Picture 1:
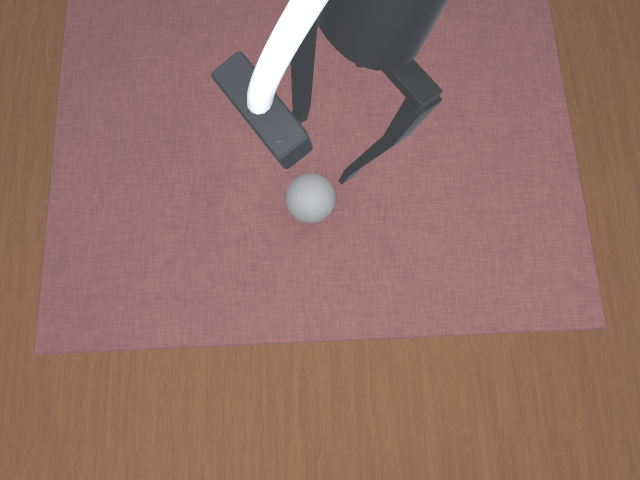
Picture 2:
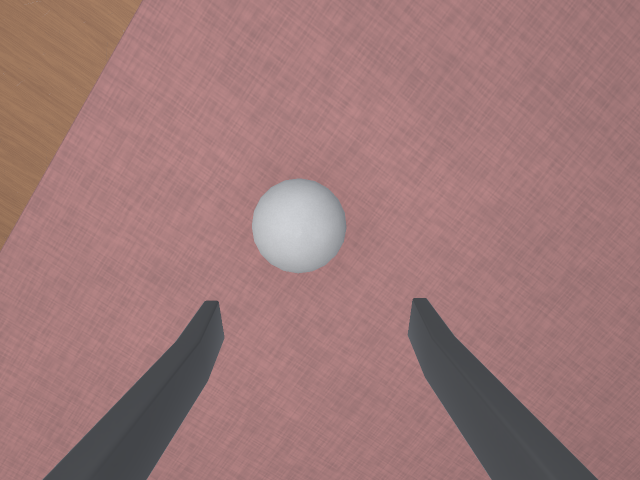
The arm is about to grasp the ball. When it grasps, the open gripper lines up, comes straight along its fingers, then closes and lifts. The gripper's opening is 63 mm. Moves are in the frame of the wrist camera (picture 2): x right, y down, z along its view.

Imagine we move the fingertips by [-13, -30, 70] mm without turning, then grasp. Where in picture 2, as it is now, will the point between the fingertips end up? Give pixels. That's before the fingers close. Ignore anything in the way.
[293, 233]

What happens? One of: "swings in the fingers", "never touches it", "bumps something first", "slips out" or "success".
success
